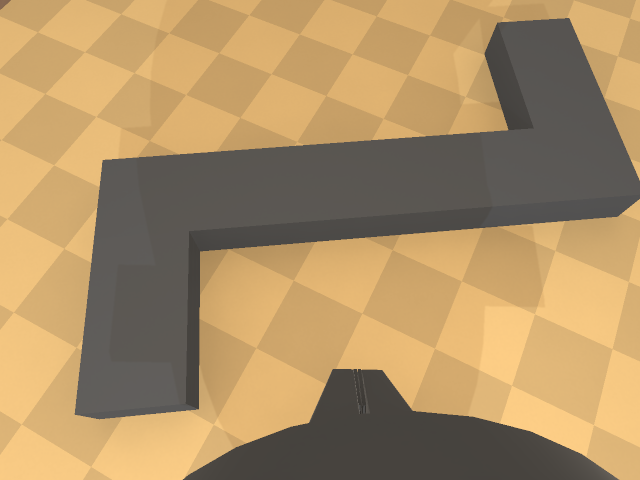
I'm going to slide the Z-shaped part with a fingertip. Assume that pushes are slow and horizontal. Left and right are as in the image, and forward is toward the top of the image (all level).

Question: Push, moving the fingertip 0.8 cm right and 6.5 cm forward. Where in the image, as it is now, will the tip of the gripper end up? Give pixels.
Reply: (375, 163)

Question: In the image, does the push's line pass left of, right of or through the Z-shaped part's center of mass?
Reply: Through it

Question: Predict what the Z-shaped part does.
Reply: It slides along with almost no turn.

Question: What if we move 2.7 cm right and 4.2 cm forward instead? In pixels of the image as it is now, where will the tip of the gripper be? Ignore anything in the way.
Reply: (447, 232)

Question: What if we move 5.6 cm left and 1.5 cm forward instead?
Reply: (139, 323)

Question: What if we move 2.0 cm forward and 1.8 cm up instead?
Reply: (359, 280)
